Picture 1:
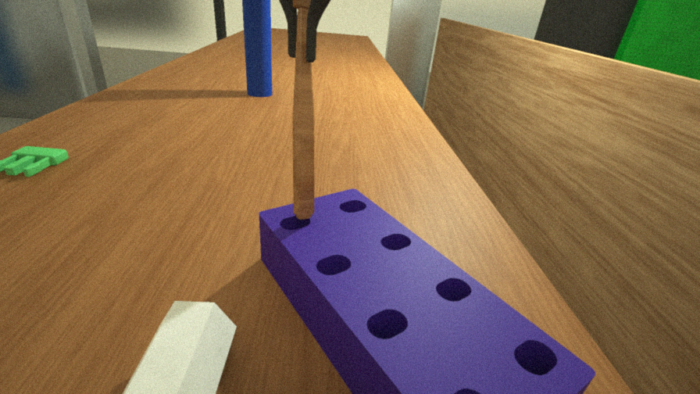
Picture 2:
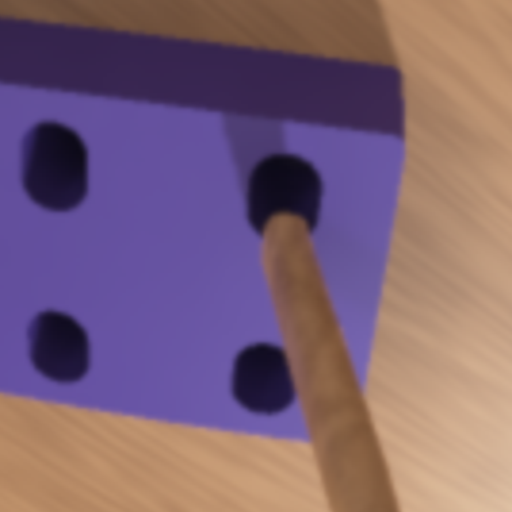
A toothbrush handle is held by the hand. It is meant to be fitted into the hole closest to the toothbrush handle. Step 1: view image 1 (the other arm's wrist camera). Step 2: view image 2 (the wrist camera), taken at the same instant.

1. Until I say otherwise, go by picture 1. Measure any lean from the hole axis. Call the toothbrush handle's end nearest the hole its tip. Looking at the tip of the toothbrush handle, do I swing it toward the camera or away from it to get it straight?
Away

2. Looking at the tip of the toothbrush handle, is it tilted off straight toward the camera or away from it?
Toward

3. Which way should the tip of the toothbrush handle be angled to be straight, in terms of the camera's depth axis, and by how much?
Away from the camera, 18.7°

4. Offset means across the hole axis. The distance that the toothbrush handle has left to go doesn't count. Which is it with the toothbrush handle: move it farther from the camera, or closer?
Move it closer to the camera, 2.9 mm.

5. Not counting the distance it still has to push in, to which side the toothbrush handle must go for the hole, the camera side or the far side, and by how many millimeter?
To the camera side, 2.9 mm.

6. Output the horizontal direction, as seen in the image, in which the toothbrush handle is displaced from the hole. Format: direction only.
right

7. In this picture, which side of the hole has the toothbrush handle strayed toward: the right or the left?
It has strayed toward the right.

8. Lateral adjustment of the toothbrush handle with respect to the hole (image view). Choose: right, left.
Left
